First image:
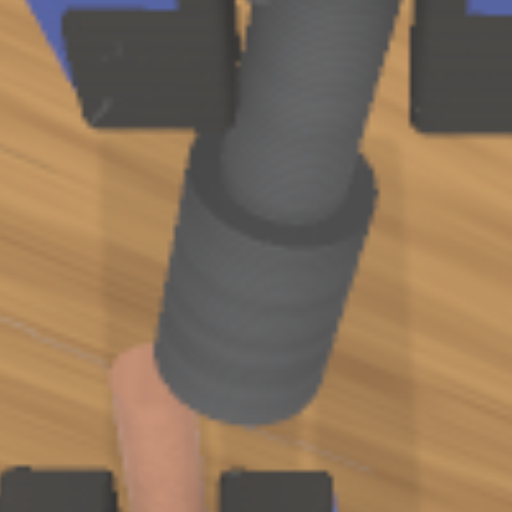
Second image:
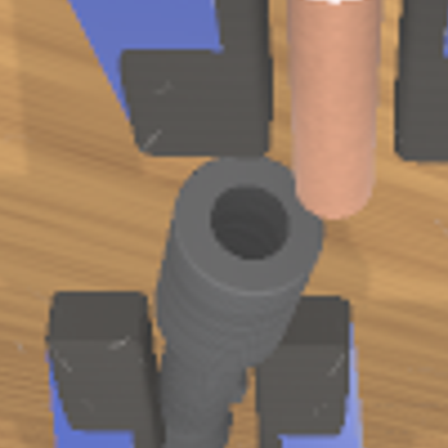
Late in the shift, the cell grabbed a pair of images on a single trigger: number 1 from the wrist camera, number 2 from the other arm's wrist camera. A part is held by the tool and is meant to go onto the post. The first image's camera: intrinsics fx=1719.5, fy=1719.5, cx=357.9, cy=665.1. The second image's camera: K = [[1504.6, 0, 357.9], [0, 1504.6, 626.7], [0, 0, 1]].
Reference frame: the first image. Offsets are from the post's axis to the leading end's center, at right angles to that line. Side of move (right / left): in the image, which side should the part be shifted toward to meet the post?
Left
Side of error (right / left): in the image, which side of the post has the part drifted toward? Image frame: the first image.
Right
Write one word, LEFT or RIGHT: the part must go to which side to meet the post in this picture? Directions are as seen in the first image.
LEFT
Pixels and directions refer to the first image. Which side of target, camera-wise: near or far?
Near.
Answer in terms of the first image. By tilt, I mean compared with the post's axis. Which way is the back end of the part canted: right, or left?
It's canted right.
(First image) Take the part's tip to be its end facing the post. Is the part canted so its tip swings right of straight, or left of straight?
Left
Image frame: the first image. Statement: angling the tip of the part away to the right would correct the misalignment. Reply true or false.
true
